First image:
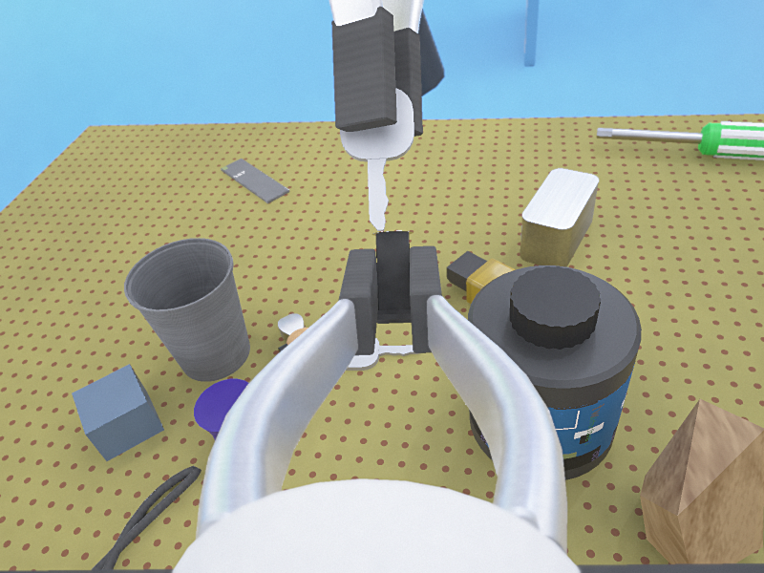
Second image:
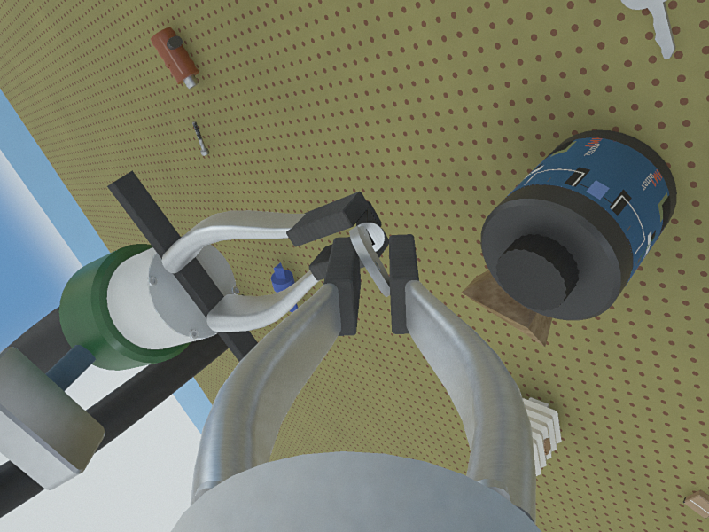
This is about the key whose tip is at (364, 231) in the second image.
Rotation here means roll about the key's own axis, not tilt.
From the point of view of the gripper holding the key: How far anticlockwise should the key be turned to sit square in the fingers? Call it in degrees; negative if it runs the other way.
-27
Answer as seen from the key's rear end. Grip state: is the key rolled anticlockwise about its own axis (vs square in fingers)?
Yes
